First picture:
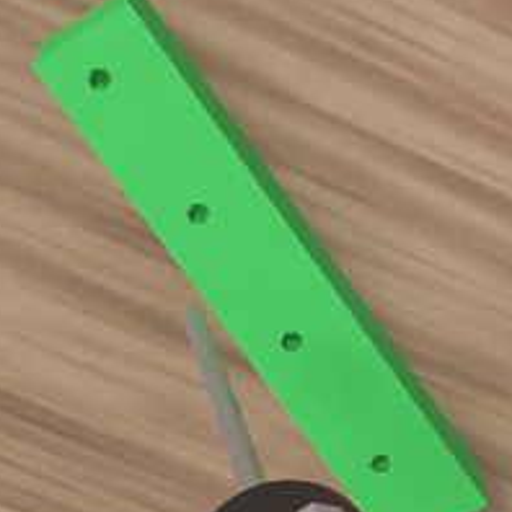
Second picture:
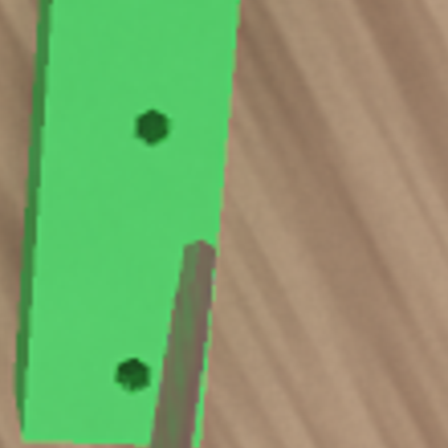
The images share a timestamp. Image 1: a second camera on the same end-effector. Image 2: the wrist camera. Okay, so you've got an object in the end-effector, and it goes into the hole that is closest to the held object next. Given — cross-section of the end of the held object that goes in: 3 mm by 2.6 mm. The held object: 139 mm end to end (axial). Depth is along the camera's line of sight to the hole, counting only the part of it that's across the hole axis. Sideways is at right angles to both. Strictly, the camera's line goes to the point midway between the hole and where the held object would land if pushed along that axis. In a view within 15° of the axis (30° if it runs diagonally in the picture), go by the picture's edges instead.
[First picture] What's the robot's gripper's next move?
Tilt the object's back end 9° to the left and 7° further from the camera, pivoting on its tip. Turn it 2° clockwise, as seen from its back end. Move the object 1 mm to the left and 1 mm nearer to the camera. Then push it straight in.
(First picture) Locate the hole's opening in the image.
(198, 214)
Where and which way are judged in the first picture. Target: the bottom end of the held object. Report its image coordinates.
(192, 313)
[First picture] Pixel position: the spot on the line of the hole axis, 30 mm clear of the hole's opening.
(189, 298)
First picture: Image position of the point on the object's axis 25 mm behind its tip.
(216, 382)
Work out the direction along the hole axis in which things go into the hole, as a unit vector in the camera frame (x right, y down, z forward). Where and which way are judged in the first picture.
[0.00, -0.30, 0.95]
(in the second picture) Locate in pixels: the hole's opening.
(152, 127)
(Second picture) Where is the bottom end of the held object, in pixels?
(200, 254)
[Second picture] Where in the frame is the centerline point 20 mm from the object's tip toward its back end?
(185, 349)
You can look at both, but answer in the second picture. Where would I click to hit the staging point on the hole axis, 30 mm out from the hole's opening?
(195, 246)
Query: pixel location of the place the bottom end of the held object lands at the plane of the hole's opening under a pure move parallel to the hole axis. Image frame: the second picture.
(151, 119)
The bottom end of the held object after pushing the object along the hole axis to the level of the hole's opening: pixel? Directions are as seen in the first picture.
(202, 218)
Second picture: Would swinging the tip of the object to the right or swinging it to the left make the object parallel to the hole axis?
Left
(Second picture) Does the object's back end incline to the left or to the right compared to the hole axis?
Left
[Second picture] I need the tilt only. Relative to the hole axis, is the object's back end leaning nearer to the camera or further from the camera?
Nearer
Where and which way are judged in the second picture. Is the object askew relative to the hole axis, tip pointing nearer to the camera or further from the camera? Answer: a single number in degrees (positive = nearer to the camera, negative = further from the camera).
-5
